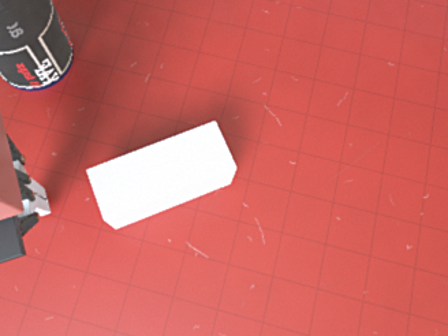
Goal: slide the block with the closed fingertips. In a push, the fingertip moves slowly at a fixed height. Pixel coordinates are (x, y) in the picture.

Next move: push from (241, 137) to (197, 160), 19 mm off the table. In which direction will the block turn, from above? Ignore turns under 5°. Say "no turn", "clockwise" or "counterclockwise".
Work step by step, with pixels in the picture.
In the picture, it goes mostly left.
The center of mass is at (163, 177).
The push's line passes through the center of mass.
Pushing left, through the center of mass, slides it with almost no turn.
Answer: no turn
